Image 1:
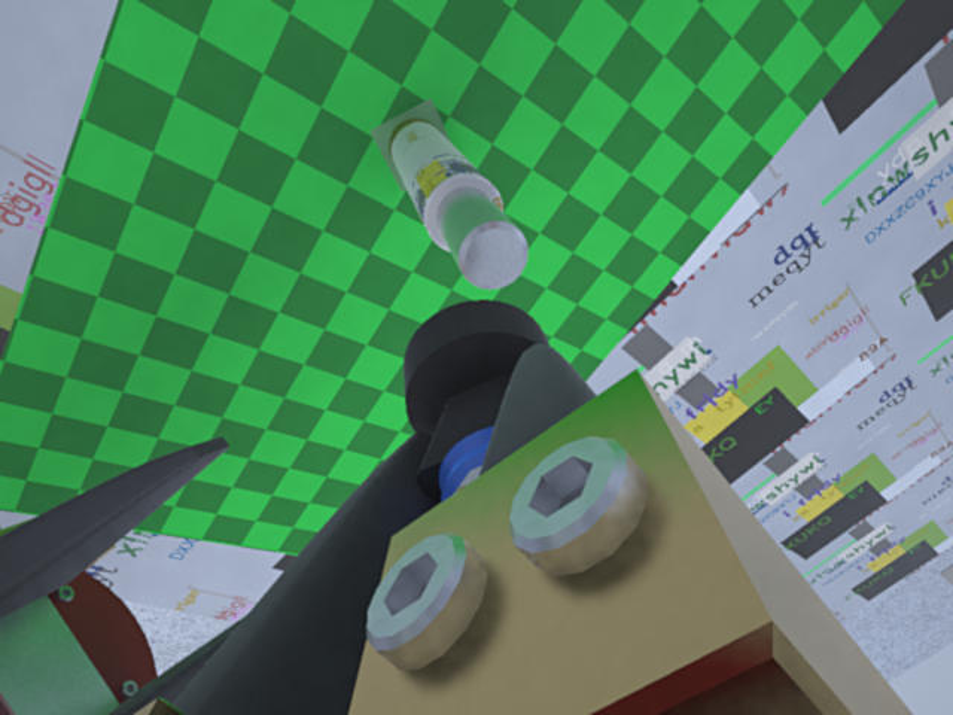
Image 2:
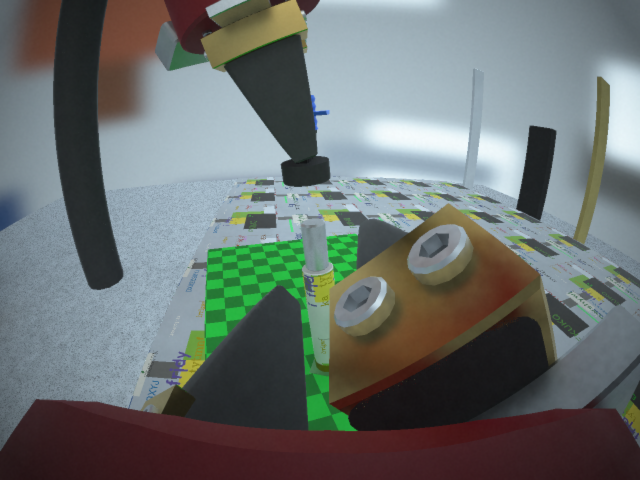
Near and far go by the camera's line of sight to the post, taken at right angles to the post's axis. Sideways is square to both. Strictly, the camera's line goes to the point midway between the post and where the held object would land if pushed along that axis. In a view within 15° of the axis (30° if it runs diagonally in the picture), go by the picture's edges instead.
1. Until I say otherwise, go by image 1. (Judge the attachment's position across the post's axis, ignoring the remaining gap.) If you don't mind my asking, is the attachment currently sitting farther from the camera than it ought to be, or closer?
farther

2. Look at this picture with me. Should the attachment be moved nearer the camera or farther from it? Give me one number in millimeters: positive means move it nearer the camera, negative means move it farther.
+3 mm

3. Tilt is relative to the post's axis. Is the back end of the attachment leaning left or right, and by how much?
Left, 6°

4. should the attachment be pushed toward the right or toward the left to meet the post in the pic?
toward the right

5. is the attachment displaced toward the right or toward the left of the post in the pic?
toward the left
